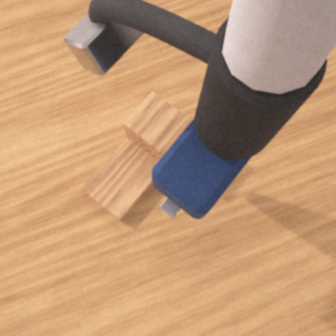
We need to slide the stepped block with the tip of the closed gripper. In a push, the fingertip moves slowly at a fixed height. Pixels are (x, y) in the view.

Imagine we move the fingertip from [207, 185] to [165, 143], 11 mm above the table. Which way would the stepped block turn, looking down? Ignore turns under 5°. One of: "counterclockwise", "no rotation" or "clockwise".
counterclockwise
